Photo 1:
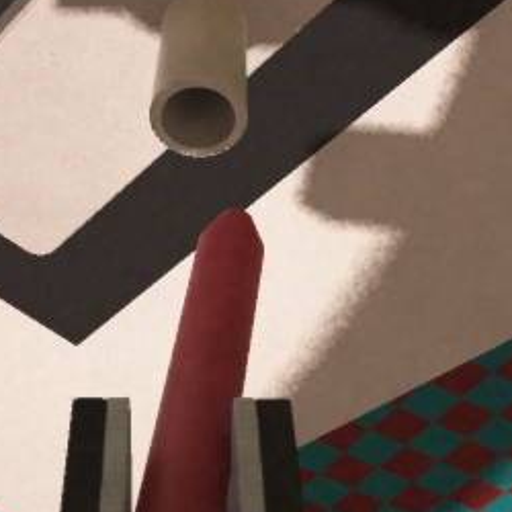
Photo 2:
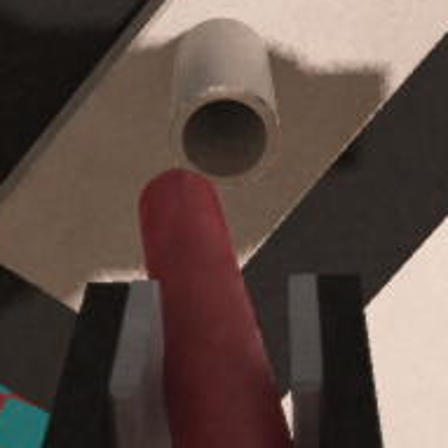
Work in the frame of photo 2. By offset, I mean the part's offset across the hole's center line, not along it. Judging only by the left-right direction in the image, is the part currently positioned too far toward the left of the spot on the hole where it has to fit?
Yes
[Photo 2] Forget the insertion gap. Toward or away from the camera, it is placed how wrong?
Too much toward the camera
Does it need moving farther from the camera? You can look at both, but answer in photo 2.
Yes.
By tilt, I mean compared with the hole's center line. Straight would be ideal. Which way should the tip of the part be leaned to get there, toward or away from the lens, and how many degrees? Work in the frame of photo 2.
Toward the lens, 3°
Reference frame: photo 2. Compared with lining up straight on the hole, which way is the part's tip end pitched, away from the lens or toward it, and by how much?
Away from the lens, 3°
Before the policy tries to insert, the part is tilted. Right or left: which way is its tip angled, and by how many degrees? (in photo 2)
Left, 7 degrees
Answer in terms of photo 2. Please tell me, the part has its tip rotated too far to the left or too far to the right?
Too far to the left.
